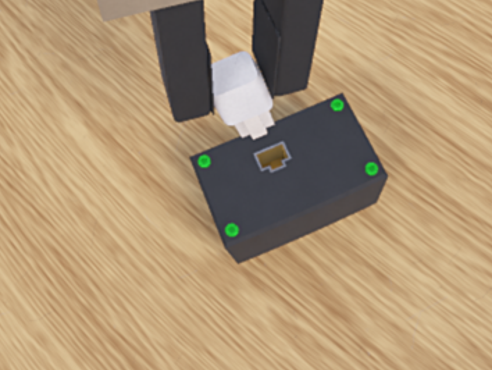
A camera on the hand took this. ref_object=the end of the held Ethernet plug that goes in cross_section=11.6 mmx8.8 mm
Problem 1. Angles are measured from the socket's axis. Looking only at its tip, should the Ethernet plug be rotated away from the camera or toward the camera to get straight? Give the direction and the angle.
Away from the camera, 3°

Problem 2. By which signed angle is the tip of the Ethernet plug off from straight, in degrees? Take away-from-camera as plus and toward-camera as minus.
-3°

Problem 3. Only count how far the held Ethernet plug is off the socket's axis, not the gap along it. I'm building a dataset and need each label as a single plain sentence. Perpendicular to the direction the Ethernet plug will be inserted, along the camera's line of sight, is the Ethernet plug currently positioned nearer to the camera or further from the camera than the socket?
It is positioned nearer to the camera.

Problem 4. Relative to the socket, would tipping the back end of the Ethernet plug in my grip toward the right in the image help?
Yes

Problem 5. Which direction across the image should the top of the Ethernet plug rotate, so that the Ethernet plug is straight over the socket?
Right

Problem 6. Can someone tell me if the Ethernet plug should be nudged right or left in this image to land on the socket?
It should be nudged right.
